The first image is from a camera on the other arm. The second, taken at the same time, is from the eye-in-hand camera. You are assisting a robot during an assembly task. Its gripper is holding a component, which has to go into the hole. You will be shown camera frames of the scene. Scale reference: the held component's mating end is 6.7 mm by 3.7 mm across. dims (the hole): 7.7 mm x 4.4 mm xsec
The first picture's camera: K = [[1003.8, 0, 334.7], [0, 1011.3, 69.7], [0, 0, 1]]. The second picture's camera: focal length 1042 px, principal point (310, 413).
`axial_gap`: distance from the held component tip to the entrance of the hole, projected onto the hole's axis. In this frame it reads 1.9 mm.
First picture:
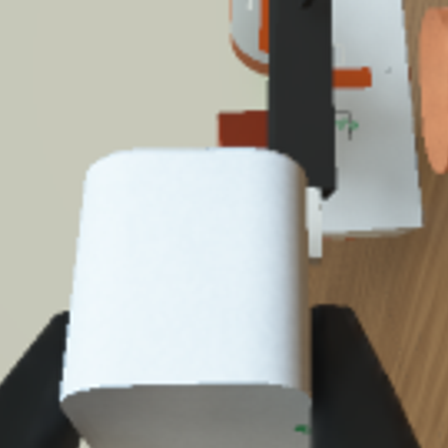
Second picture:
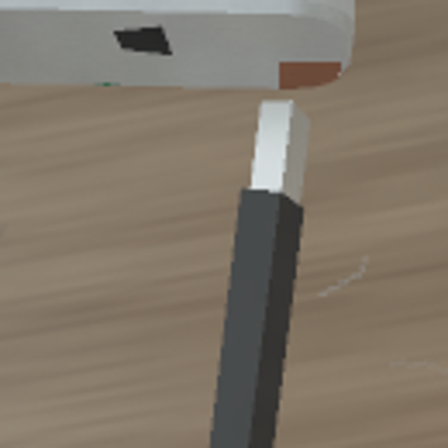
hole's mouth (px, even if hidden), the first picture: (181, 235)
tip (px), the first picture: (301, 260)
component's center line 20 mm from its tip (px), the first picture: (300, 117)
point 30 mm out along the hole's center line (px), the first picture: (192, 25)
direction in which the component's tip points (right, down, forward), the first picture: [0.02, 0.89, -0.46]
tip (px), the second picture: (284, 109)
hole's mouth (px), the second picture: (142, 41)
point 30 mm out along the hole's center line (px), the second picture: (138, 377)
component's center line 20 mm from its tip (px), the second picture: (260, 302)
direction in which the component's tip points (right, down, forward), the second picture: [0.13, -0.99, -0.02]
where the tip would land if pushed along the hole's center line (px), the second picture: (285, 90)
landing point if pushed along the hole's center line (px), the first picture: (301, 274)

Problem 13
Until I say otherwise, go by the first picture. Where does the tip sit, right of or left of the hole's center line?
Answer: right

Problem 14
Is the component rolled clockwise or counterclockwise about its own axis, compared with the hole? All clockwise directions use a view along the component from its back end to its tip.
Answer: counterclockwise

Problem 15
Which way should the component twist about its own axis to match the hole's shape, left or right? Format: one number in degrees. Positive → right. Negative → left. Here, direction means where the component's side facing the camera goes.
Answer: -17

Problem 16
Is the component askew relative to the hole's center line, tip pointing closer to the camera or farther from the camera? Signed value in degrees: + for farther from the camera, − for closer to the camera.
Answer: 6

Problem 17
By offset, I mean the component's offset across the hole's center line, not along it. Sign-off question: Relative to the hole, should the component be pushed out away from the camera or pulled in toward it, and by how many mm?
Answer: In toward the camera, 11.8 mm

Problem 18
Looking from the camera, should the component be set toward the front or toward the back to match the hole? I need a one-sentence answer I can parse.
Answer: It should be set toward the front.

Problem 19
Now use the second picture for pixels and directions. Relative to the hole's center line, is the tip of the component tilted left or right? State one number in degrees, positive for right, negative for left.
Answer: 6

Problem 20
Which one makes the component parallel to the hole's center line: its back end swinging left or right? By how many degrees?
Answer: 6° right
